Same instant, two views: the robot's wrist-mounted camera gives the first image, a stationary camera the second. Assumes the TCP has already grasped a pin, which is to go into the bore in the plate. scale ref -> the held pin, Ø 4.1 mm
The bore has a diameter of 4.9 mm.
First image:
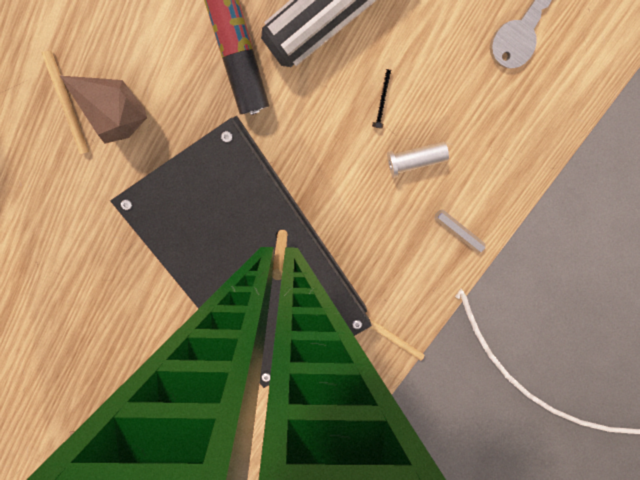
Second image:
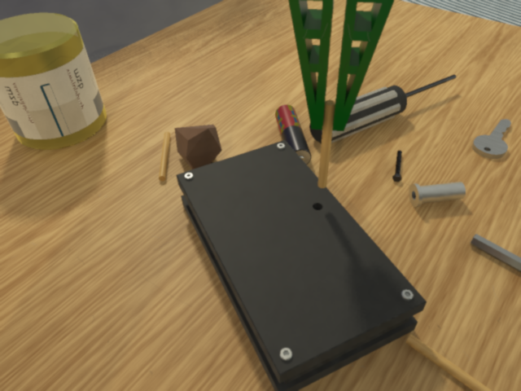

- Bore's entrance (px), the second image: [317, 206]
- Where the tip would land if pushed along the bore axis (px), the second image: [320, 200]
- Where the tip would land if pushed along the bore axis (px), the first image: [283, 227]
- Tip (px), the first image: [282, 234]
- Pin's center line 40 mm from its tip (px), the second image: [329, 113]
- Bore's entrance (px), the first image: [280, 235]
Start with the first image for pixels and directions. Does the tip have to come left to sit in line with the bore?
Yes
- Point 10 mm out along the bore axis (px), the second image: [319, 191]
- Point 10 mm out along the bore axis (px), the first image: [279, 242]
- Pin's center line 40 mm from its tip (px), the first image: [278, 268]
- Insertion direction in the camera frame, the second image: [0.03, 0.71, 0.70]
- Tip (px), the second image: [322, 185]
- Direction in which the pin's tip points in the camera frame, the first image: [-0.04, -0.32, 0.95]
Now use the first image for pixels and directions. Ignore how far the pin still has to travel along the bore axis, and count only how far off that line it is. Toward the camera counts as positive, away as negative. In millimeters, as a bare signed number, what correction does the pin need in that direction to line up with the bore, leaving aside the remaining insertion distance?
-4.1
